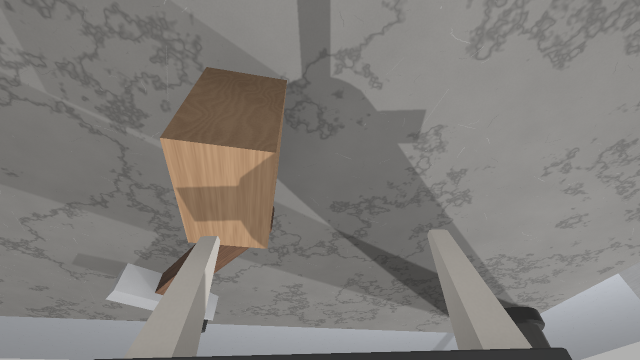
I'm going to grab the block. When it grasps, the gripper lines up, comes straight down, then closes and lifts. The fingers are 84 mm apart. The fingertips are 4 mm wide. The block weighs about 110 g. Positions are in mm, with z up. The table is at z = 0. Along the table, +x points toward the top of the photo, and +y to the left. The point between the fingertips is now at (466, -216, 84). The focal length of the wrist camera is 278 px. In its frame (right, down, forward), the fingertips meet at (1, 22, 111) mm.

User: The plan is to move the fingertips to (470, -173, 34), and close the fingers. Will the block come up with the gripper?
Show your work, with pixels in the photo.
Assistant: Open fingertips: (156, 153) and (318, 148)
Their height above the table: 34 mm
Way in: clear.
The fingers overlap it by 29 mm from their tips.
Width at the pads: 45 mm
Once gripped, the pads press on it about 10° from head-on.
Weight: about 110 g
Center of mass: (237, 160), 9 mm horizontally from the middle of where it's gripped
The pads can hold that.
Answer: Yes.

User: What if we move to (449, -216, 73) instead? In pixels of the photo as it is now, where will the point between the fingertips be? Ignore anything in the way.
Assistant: (322, 237)

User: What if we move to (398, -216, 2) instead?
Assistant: (320, 196)

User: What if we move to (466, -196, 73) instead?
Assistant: (275, 213)

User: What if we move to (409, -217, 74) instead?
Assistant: (323, 277)
